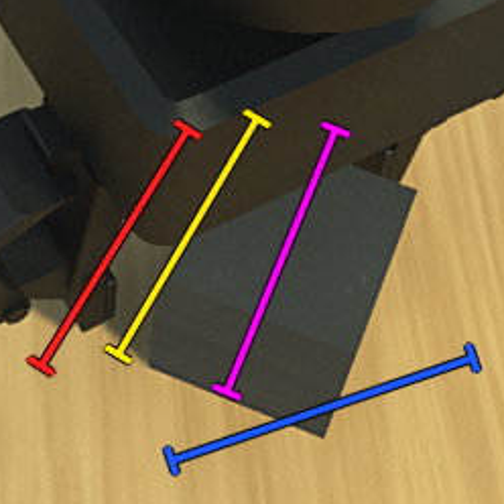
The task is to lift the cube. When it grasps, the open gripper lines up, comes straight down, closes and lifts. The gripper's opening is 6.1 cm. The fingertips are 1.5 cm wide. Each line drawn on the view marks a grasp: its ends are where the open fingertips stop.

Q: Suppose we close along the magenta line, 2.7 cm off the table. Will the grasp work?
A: Yes
